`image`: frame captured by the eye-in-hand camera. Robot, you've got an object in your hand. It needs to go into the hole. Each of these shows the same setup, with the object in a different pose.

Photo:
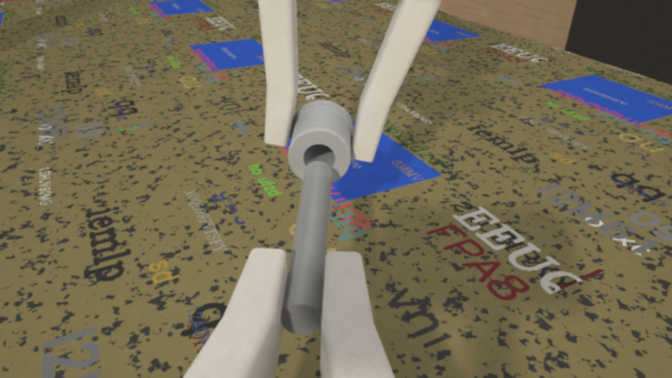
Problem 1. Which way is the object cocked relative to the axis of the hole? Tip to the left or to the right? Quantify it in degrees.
0.0 deg
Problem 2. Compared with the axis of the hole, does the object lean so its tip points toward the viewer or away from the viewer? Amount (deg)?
0.0 deg
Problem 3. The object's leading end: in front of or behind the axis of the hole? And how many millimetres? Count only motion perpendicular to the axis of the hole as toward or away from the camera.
0.0 mm
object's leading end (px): (318, 173)

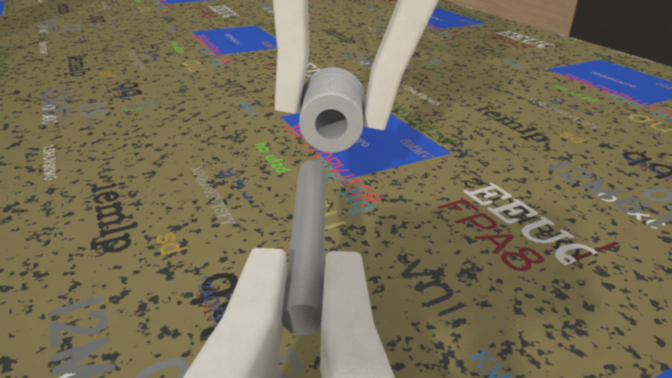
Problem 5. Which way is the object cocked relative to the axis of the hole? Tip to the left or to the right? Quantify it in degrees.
left, 1.9 deg
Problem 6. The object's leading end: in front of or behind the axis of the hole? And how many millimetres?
behind, 12.4 mm
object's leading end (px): (312, 172)

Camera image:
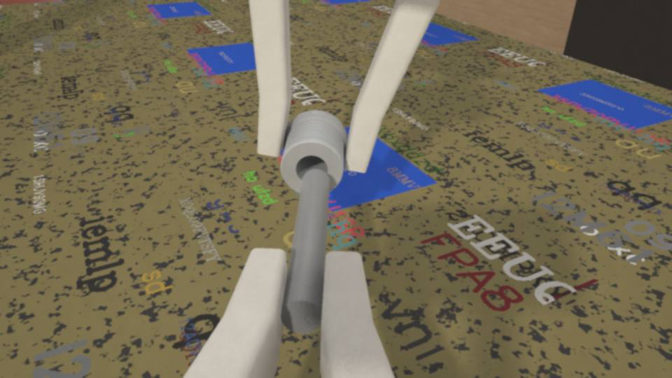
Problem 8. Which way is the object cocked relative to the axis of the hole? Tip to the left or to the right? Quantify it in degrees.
left, 0.3 deg
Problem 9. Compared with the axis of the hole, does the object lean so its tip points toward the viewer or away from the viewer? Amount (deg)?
away, 3.4 deg
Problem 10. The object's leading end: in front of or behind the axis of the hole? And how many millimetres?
in front, 0.3 mm
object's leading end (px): (315, 181)

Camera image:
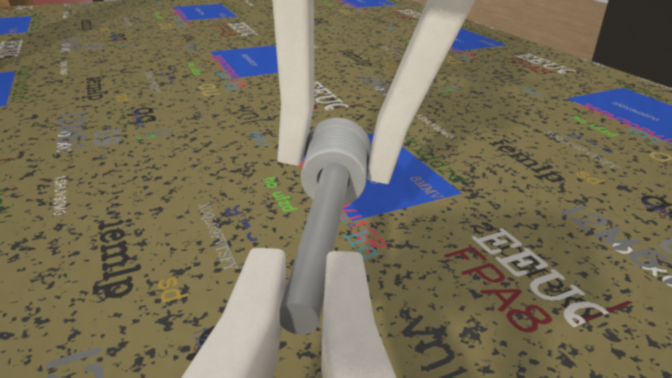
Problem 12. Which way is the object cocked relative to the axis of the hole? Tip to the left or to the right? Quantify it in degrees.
right, 2.8 deg
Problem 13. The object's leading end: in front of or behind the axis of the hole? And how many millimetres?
in front, 2.8 mm
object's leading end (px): (335, 175)

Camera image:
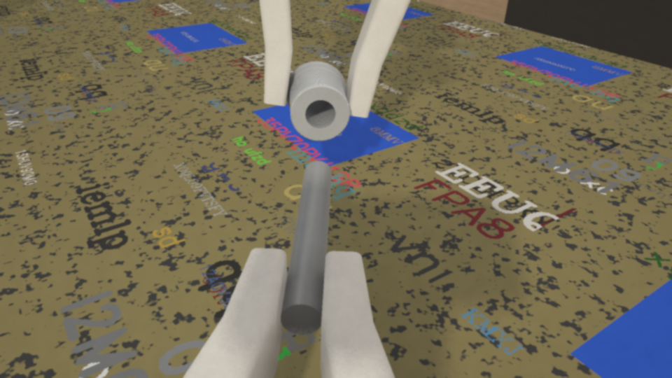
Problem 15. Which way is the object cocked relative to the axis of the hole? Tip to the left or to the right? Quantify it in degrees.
right, 6.7 deg
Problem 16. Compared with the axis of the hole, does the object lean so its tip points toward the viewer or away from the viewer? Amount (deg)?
away, 1.5 deg
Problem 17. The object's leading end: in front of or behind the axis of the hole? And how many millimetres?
behind, 9.3 mm
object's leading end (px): (318, 173)
